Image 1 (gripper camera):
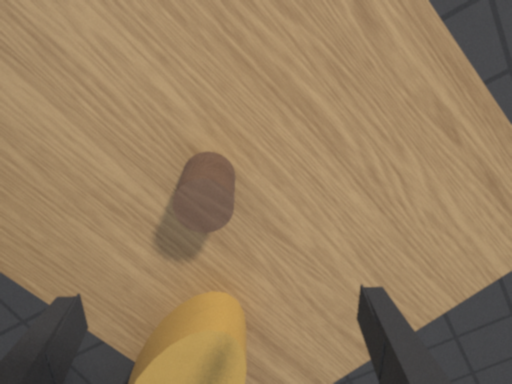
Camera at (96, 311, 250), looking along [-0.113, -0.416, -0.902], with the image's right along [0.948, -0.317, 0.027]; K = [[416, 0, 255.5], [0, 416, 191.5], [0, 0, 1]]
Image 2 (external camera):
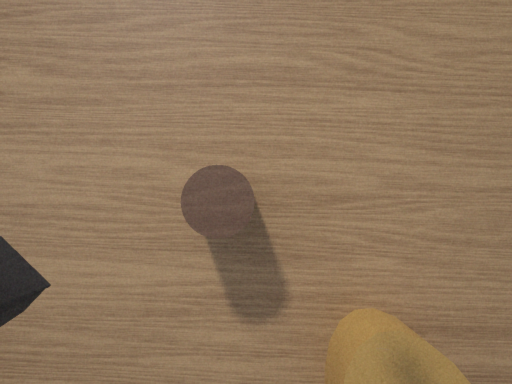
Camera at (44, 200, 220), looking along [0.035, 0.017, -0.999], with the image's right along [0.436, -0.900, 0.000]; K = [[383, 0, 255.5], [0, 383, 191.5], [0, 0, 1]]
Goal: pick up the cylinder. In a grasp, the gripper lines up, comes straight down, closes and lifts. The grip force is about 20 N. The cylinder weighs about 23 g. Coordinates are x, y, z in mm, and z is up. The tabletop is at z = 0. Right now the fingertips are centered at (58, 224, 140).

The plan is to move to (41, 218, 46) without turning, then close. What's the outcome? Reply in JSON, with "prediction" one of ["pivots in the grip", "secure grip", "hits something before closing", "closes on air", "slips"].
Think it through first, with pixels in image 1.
Open fingertips: (121, 209) and (289, 204)
Their height above the table: 46 mm
Way in: clear.
Between the pads: nothing. They close 4 mm short of it.
Answer: {"prediction": "closes on air"}
